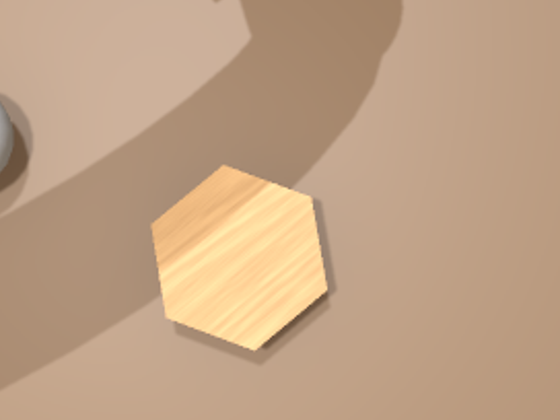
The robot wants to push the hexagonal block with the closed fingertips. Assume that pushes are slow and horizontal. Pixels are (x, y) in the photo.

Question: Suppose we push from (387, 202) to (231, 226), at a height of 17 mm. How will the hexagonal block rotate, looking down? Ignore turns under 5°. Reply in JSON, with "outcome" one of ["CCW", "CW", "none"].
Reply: {"outcome": "CCW"}
